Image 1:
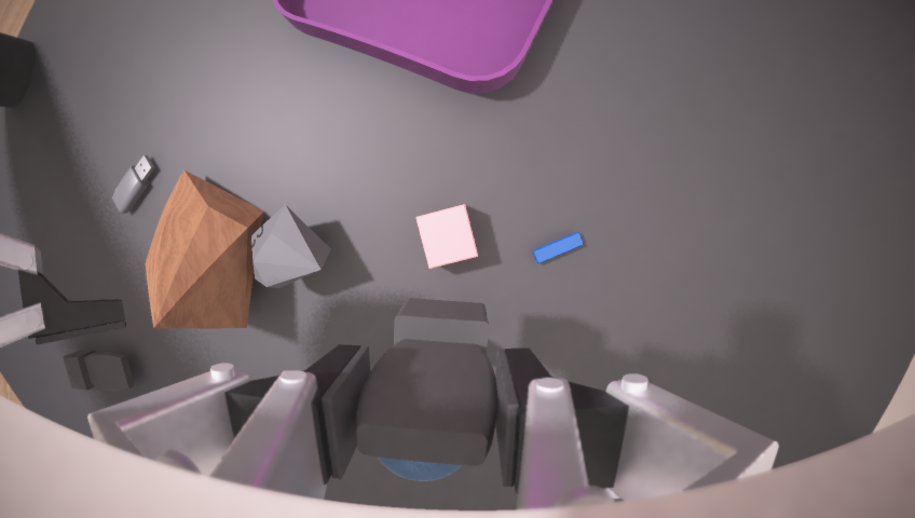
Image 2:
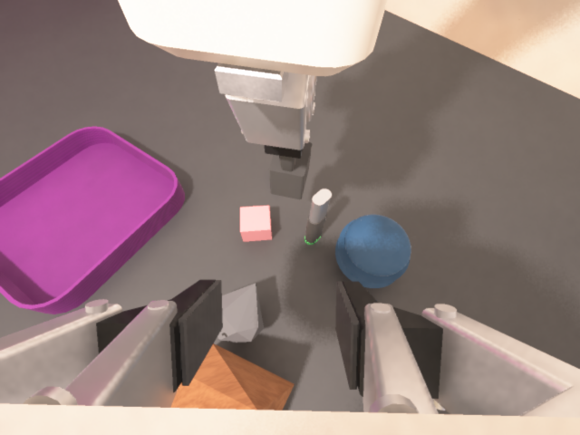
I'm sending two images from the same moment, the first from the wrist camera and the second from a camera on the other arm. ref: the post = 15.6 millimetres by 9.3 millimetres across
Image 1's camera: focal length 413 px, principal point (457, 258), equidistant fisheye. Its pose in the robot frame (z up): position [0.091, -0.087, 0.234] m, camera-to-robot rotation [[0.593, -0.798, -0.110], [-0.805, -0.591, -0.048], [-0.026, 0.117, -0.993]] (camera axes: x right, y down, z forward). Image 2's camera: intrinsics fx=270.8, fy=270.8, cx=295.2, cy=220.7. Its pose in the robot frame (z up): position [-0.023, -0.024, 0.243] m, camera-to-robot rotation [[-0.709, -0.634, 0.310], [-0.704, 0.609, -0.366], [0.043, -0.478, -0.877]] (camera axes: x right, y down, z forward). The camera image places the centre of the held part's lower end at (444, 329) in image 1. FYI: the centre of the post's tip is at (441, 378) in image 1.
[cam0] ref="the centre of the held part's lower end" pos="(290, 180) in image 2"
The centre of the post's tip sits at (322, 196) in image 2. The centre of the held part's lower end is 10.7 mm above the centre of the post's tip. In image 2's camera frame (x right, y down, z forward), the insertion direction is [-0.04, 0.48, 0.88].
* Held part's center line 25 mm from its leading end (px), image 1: (439, 354)
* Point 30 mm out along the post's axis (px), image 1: (436, 414)
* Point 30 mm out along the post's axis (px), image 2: (328, 169)
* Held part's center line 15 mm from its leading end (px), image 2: (290, 166)
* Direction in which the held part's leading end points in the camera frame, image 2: [-0.04, 0.48, 0.88]
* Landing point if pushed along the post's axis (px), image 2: (289, 189)
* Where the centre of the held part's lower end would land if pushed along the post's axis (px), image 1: (446, 321)
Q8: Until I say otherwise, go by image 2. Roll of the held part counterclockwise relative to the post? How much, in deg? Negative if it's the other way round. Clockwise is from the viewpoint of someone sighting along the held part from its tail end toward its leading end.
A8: 32.7
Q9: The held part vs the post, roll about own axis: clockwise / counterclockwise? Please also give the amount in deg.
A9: Counterclockwise, 32.7 degrees
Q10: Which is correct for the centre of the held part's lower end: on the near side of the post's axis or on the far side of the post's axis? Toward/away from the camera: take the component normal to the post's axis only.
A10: Far side
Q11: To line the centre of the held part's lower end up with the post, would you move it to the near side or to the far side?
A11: Near side
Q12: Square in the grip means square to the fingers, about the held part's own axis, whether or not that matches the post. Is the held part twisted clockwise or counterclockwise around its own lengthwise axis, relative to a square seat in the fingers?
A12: Clockwise
